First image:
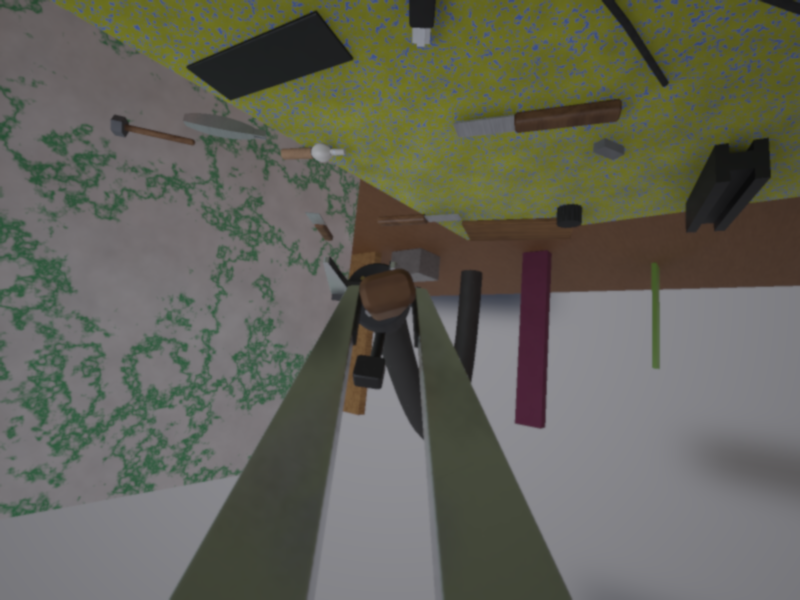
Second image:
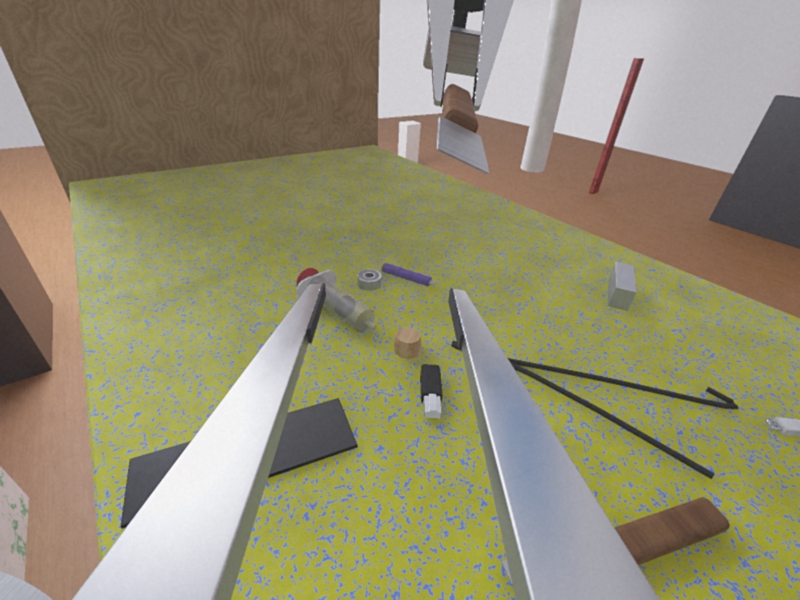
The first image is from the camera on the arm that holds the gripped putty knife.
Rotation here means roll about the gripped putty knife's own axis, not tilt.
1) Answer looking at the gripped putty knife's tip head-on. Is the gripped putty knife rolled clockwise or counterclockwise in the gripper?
clockwise

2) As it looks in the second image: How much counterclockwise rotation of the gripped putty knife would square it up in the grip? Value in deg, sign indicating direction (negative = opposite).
18

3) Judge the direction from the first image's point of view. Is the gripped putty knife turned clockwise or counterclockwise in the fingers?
counterclockwise

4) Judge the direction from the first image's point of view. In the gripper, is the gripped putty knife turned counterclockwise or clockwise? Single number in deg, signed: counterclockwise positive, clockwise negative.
18
